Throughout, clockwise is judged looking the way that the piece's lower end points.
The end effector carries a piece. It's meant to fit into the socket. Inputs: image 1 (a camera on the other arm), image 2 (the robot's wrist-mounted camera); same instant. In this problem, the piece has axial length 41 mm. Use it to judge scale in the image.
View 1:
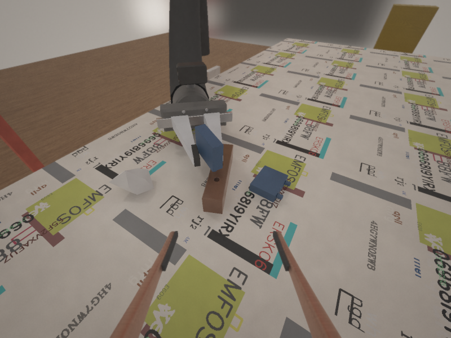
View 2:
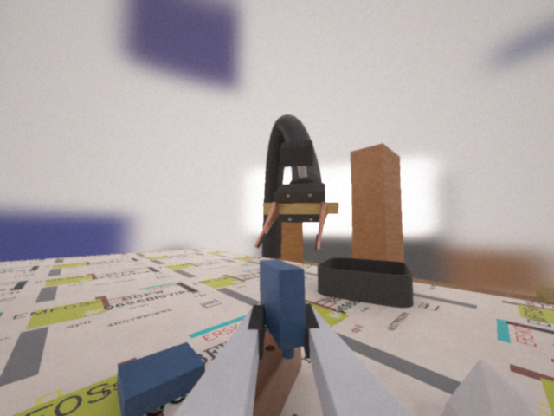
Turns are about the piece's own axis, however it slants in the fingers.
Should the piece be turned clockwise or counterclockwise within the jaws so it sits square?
Clockwise
